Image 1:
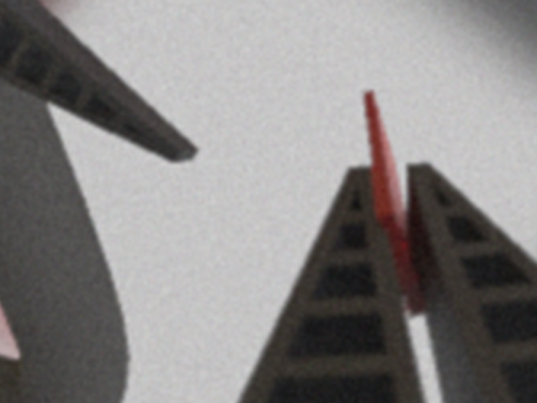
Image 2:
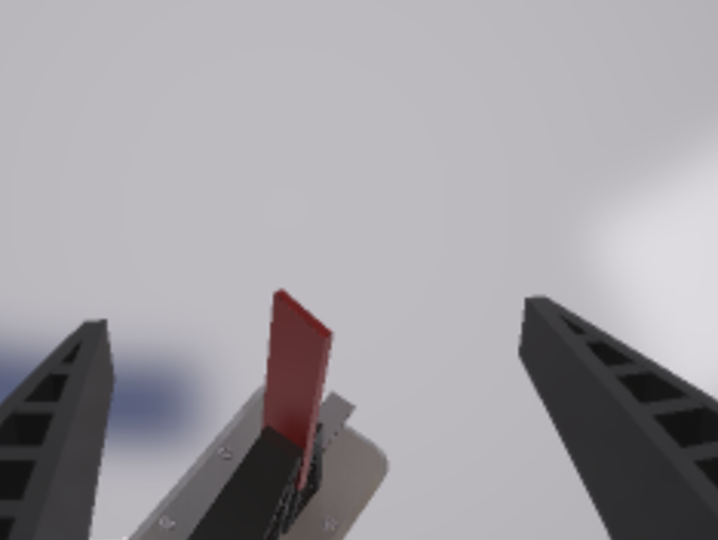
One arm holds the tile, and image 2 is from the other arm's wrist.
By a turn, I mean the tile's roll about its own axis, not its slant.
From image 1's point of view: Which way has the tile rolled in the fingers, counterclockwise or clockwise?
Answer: Counterclockwise
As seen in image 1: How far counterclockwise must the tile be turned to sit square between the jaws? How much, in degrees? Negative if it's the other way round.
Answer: -15
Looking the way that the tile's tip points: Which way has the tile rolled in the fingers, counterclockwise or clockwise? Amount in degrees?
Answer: Counterclockwise, 15 deg
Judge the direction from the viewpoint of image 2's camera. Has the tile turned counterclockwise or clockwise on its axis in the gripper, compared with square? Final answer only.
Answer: Clockwise
